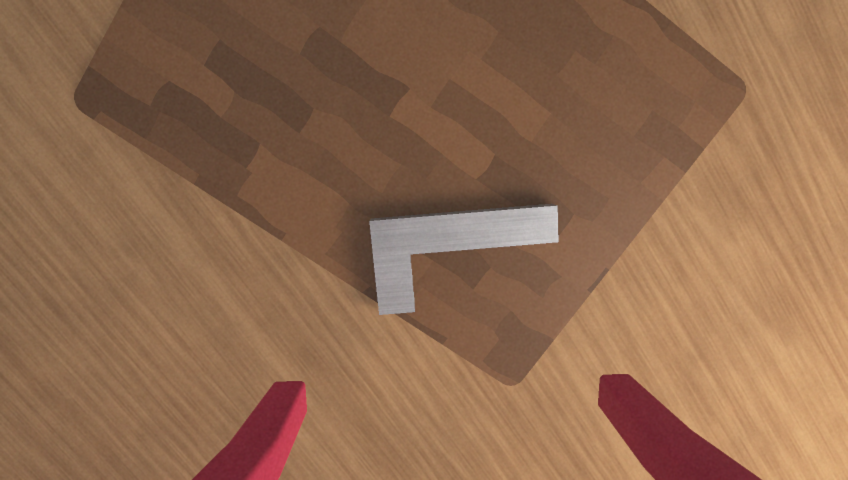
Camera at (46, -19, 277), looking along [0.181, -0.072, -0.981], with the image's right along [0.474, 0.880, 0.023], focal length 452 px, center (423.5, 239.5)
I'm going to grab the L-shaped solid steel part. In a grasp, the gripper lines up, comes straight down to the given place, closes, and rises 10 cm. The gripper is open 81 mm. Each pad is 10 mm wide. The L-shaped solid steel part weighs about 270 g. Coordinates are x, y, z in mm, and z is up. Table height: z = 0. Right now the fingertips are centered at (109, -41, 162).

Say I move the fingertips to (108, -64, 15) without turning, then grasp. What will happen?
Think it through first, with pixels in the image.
Open fingertips: (329, 280) and (464, 278)
Their height above the table: 15 mm
Way in: clear.
Between the pads: nothing. They close 4 mm short of it.
Answer: The fingers miss it, and close on air.
